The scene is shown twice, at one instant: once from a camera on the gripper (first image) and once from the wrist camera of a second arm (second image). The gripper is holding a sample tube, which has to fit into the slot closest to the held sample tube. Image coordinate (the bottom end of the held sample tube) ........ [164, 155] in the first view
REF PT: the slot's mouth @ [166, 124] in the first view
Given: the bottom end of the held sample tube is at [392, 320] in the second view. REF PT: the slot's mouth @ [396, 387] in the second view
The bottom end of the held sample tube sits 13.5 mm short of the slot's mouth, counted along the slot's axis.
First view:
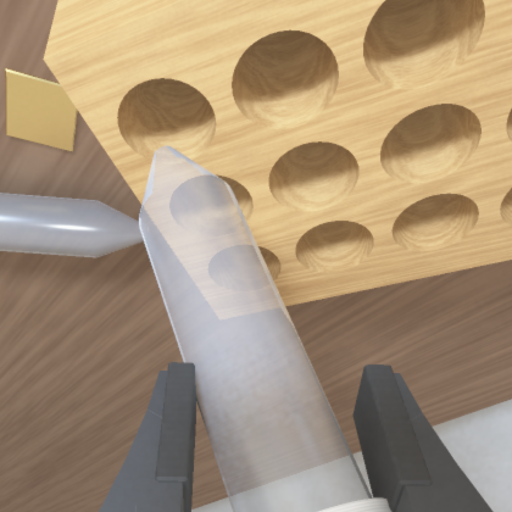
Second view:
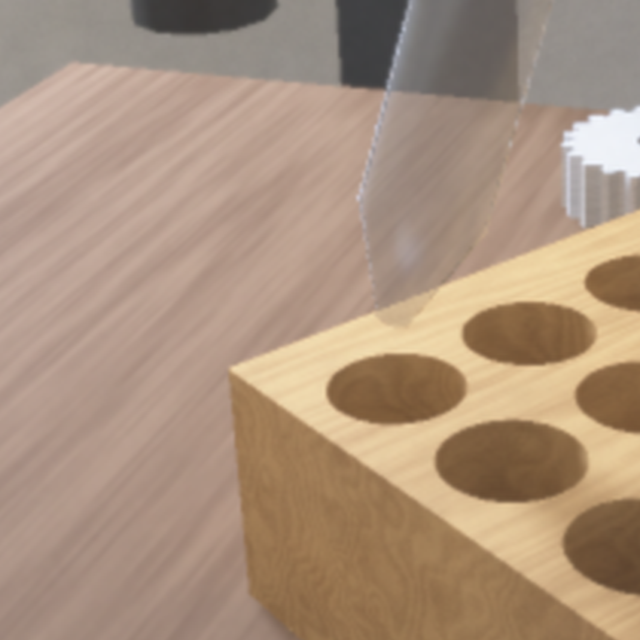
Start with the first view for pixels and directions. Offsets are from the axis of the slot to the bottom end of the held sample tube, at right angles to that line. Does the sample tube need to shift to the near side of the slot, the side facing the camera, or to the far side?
far

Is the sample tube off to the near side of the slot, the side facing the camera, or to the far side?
near

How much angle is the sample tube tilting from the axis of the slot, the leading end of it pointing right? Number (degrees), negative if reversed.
-18

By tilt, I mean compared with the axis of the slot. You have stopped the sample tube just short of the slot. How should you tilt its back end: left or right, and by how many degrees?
Left, 18°

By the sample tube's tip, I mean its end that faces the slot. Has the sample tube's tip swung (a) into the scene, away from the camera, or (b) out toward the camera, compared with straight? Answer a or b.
a

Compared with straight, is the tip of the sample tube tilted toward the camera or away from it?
The tip is tilted 3° away from the camera.
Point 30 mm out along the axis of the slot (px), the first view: [160, 206]
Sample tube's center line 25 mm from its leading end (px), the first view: [191, 224]
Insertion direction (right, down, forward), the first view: [0.02, -0.88, 0.47]
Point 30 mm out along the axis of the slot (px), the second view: [388, 242]
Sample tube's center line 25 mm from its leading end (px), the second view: [427, 196]
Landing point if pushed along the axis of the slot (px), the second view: [396, 384]
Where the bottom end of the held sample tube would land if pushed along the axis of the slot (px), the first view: [167, 120]

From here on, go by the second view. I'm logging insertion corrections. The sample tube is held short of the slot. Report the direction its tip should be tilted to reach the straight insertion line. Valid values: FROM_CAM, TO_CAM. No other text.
FROM_CAM

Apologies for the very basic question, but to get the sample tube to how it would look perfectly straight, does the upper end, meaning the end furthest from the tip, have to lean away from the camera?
No
